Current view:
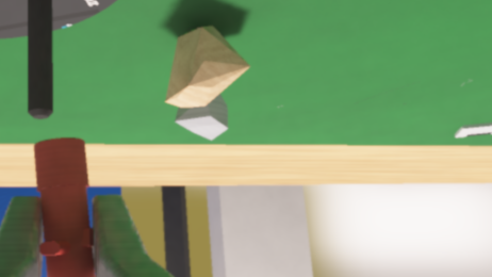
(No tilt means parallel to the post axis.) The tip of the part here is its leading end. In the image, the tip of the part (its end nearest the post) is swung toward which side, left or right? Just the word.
left

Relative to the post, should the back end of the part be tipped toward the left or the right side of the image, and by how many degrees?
Toward the left side, 4 degrees

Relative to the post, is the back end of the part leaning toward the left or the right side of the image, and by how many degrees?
Toward the right side, 4 degrees

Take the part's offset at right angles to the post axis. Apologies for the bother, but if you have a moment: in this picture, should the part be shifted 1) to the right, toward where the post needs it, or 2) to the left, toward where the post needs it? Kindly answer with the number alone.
2

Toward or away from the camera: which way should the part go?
Away from the camera
